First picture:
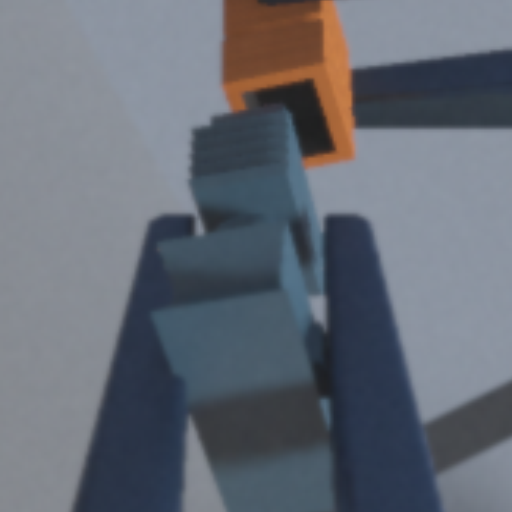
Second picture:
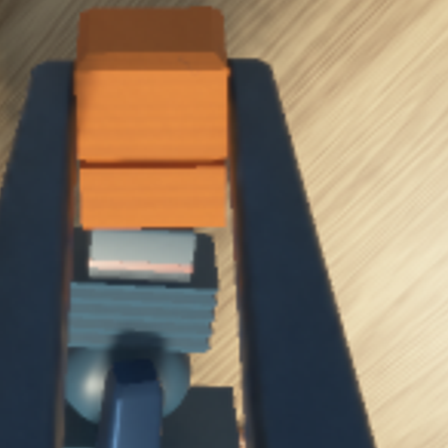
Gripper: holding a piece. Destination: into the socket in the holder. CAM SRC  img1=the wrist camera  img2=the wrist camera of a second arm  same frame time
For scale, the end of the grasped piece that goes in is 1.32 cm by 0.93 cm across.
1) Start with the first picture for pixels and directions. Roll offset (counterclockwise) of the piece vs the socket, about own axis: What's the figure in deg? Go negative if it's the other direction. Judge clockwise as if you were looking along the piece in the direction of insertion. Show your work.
Across its tip, its midline runs from (225, 154) to (293, 141)
Matched to the socket, that would run from (225, 155) to (292, 140)
So it's rolled about 2° clockwise
So: -2

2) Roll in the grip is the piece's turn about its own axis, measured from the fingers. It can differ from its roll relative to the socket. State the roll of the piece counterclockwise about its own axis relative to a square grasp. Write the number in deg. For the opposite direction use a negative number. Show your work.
Across its tip, its midline runs from (225, 154) to (293, 141)
Square in the fingers, that would run from (224, 148) to (293, 148)
So it's rolled about 13° counterclockwise
So: 13

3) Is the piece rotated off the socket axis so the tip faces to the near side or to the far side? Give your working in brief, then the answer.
If it were straight, the piece would be seen about 44° from end-on
It's seen about 37° from end-on
Its rear end leans 44 - 37 = 7° to the near side, so its tip points to the far side
So: Far side

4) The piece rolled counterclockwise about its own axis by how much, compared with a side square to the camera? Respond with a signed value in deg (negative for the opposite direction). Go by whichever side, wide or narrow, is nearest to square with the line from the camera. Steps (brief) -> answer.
Across its tip, its midline runs from (225, 154) to (293, 141)
Square to the camera, that would run from (224, 147) to (293, 148)
So it's rolled about 13° counterclockwise
So: 13

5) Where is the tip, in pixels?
(259, 148)

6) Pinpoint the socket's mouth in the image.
(289, 123)

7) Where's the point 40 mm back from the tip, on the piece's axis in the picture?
(257, 371)

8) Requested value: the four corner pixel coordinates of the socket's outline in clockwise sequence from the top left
(240, 92), (313, 77), (337, 152), (267, 165)

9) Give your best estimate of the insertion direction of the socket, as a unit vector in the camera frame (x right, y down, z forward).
[0.01, -0.73, 0.68]

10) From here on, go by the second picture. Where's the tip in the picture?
(143, 209)

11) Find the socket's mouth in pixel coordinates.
(153, 194)

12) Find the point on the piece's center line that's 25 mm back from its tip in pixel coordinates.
(126, 356)

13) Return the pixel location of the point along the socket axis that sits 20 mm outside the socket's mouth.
(155, 316)

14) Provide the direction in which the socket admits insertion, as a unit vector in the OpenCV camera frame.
[-0.02, -0.85, -0.53]

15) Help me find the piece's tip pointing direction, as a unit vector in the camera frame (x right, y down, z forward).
[0.09, -0.86, -0.51]

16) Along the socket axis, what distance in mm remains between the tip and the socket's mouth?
5.1 mm

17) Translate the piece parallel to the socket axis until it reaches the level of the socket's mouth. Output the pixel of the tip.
(142, 177)

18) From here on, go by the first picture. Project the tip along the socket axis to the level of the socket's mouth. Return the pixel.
(259, 121)
